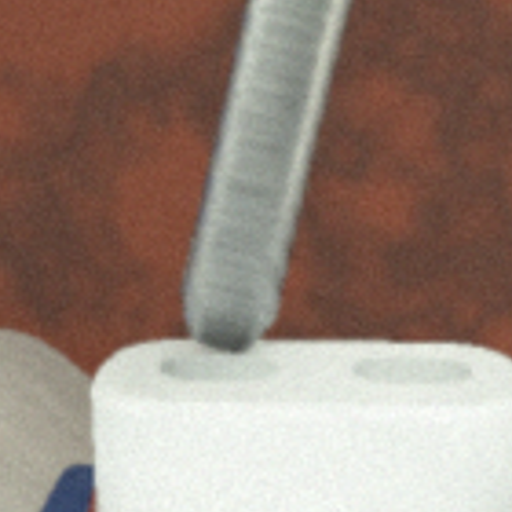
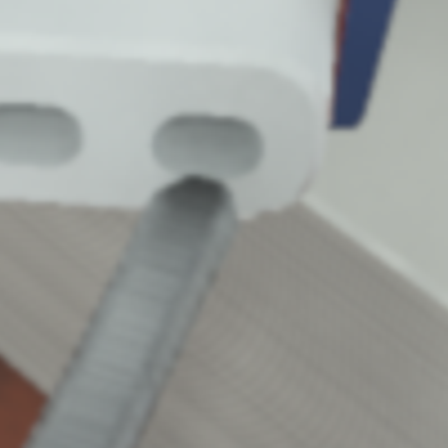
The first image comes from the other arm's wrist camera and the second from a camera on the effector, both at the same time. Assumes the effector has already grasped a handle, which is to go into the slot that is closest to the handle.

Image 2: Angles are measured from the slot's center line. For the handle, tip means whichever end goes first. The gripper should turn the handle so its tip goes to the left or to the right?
So the tip goes to the left.
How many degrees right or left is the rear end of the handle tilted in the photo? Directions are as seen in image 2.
13° left.
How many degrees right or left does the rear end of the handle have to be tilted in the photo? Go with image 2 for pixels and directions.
13° right.
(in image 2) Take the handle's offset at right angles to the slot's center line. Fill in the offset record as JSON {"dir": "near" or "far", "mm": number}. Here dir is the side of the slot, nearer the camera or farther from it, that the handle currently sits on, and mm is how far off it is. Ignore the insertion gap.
{"dir": "far", "mm": 5}
